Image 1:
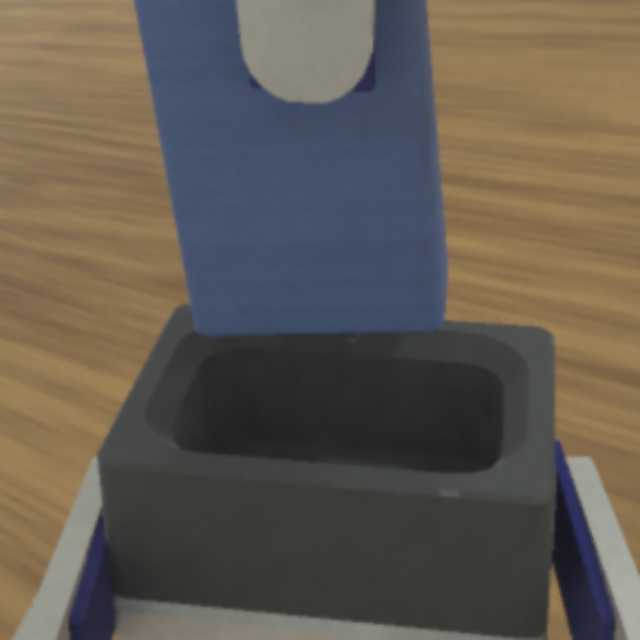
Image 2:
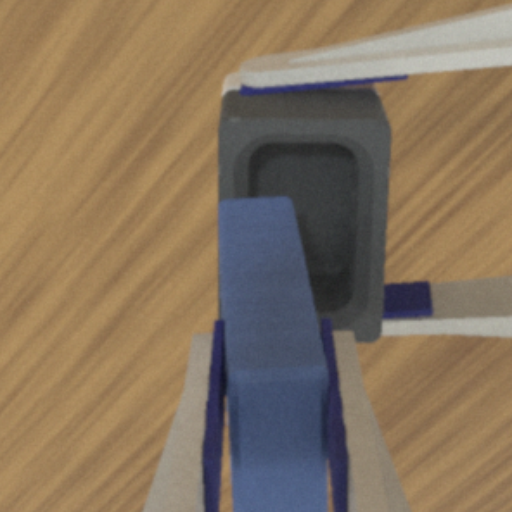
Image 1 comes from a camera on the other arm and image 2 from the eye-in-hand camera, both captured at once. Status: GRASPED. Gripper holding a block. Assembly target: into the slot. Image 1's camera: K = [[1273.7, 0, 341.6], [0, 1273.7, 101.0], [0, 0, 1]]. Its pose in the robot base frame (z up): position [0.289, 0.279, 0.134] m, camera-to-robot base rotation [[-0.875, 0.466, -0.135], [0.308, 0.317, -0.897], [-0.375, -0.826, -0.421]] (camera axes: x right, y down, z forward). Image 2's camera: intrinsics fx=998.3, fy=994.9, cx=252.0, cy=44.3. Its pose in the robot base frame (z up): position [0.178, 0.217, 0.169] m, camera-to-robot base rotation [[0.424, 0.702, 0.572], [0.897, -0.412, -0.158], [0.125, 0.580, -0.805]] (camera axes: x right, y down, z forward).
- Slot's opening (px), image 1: [341, 388]
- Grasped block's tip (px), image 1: [325, 306]
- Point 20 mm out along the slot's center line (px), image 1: [337, 177]
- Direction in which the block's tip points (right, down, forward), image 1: [0.10, 0.90, 0.43]
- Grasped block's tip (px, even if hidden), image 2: [256, 262]
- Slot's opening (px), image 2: [302, 235]
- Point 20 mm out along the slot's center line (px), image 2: [308, 305]
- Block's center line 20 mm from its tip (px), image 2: [266, 348]
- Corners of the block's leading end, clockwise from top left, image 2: [223, 202], [285, 199], [286, 319], [228, 322]
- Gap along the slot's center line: 4 mm
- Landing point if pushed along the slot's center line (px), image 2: [256, 249]
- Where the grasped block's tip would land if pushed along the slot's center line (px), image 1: [326, 343]
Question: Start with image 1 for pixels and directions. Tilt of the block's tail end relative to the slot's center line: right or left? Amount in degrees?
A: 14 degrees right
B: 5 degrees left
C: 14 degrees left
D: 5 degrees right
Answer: B
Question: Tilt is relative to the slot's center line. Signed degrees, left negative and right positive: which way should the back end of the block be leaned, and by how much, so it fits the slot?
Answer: +5°
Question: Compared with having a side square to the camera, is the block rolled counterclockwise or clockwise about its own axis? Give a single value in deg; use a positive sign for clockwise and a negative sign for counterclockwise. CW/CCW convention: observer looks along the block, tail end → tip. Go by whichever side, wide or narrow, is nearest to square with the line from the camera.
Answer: +12
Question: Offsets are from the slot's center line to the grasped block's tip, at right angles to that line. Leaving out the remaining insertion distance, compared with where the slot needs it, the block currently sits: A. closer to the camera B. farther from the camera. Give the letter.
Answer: B
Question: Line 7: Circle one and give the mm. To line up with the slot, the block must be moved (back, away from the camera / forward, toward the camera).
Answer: Forward, toward the camera, 7 mm
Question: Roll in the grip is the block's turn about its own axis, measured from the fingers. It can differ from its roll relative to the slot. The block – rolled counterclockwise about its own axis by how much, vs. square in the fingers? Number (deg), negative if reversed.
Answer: 0
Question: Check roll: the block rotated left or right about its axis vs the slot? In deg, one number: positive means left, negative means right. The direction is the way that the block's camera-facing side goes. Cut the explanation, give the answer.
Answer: -2
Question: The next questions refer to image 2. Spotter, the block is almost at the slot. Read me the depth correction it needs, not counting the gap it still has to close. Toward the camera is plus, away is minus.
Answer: +2 mm
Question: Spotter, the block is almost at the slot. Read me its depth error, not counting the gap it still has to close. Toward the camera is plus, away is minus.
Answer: -2 mm
